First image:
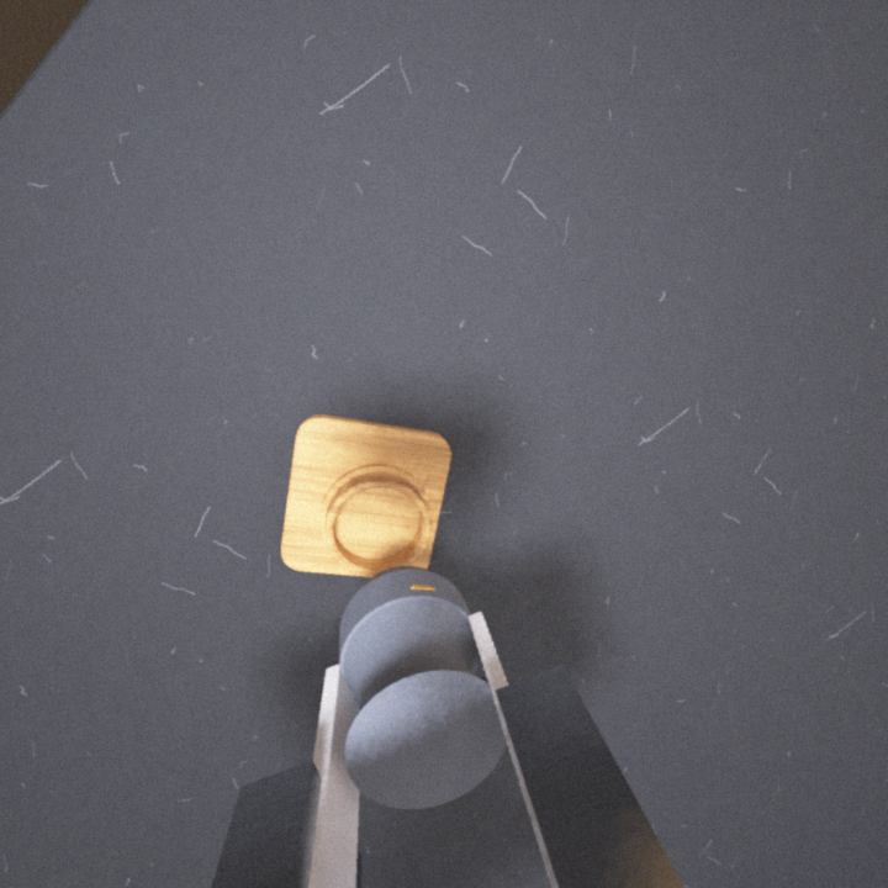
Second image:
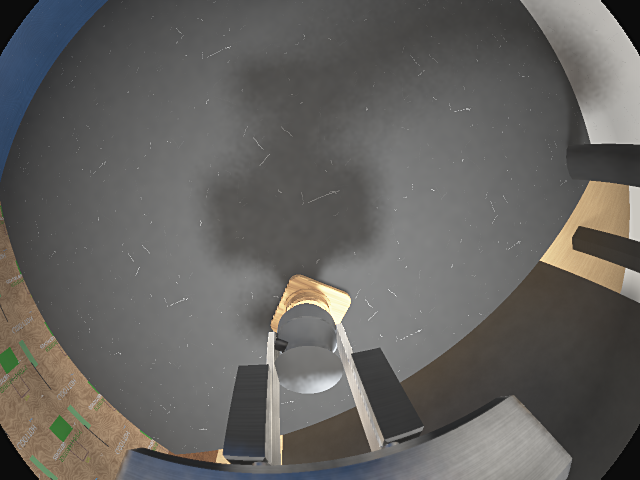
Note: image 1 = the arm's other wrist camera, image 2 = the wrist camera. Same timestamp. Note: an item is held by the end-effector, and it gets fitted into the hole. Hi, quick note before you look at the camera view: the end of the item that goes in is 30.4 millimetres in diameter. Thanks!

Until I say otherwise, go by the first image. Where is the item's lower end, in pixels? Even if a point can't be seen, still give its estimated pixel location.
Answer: [401, 609]

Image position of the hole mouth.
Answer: [378, 530]

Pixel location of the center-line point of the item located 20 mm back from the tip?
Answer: [411, 653]

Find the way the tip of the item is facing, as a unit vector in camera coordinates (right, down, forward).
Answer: [-0.21, -0.25, 0.95]

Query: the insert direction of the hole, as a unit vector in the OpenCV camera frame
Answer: [-0.19, -0.25, 0.95]

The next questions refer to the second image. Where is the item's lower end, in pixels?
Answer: [306, 322]

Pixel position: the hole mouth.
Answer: [308, 317]

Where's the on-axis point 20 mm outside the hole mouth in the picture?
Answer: [309, 331]

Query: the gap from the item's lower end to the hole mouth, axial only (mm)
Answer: 28

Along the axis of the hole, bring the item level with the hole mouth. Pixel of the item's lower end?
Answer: [305, 302]

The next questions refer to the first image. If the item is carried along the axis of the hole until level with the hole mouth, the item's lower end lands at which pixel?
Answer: [393, 563]

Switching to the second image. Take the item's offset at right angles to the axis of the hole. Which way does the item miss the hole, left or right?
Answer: left

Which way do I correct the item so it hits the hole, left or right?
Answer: right

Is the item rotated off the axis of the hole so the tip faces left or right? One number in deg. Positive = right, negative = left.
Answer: +1

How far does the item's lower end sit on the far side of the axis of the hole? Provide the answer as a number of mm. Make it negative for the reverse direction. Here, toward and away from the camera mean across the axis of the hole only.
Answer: -14

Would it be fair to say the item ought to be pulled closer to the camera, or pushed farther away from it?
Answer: pushed

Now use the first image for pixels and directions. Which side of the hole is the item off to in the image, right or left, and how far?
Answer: Right, 3 mm

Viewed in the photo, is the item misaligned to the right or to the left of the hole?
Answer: Right
